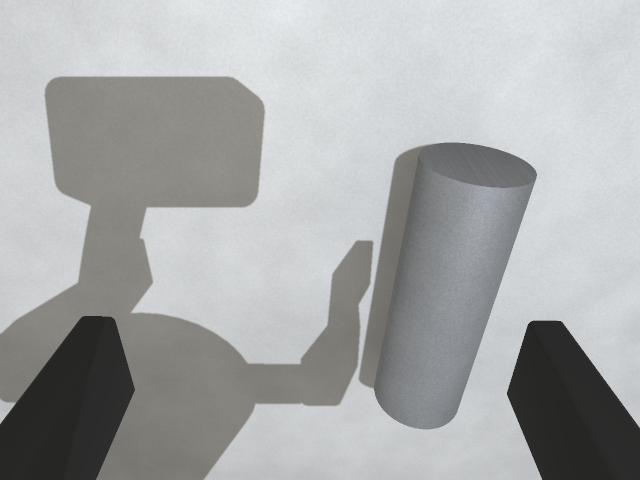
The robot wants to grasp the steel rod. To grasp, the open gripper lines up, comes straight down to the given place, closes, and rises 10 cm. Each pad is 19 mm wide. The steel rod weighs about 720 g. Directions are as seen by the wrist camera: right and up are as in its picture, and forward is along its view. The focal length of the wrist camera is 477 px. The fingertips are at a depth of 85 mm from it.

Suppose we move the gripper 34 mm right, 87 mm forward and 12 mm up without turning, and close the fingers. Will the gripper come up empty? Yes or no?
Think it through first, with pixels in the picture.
Open fingertips: (318, 263) and (512, 265)
Their height above the table: 8 mm
Way in: clear.
The fingers overlap it by 26 mm from their tips.
Width at the pads: 34 mm
Once gripped, the pads press on it head-on.
Weight: about 720 g
Center of mass: (441, 295), 7 mm horizontally from the middle of where it's gripped
The pads can hold that.
Answer: No
